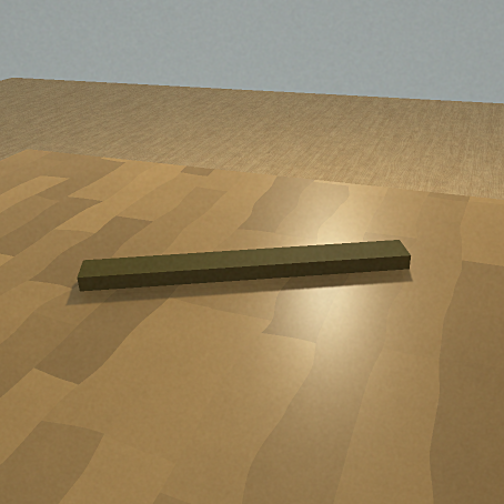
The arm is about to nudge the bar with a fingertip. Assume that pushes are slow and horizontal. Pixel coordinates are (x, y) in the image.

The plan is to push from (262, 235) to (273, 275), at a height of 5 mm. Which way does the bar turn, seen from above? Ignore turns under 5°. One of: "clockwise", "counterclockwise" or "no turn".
clockwise
